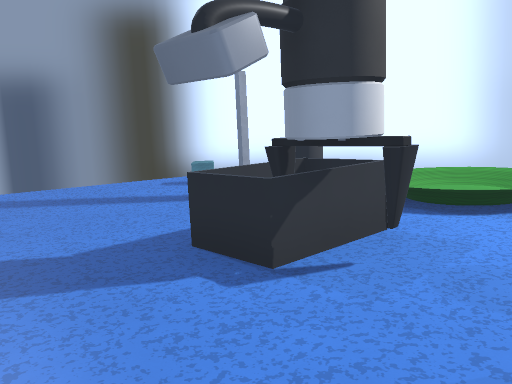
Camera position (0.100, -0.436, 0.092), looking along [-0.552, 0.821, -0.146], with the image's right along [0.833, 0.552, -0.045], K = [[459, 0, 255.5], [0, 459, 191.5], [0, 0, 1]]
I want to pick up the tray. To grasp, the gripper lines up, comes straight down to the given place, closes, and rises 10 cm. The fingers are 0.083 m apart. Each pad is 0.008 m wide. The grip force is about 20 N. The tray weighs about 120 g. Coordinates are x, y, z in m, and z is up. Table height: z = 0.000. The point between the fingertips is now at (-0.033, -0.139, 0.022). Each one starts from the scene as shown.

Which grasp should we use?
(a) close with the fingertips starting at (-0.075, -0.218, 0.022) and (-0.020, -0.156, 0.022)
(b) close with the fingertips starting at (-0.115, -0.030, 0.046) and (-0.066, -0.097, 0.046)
(b)

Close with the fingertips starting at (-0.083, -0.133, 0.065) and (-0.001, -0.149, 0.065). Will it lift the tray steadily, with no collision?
No

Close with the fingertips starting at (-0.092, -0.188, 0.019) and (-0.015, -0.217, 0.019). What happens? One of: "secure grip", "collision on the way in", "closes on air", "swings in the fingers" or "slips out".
collision on the way in

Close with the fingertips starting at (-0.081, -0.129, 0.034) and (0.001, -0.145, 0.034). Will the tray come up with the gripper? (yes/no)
yes

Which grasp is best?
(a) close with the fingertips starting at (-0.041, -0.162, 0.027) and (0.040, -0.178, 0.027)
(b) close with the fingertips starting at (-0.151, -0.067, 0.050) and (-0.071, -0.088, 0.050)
(b)

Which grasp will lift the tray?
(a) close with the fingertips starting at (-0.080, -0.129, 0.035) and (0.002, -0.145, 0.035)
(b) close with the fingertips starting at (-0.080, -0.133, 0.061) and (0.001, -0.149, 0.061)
(a)

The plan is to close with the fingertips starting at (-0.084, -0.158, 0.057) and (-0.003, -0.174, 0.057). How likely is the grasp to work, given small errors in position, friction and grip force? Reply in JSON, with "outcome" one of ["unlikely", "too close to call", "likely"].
{"outcome": "too close to call"}
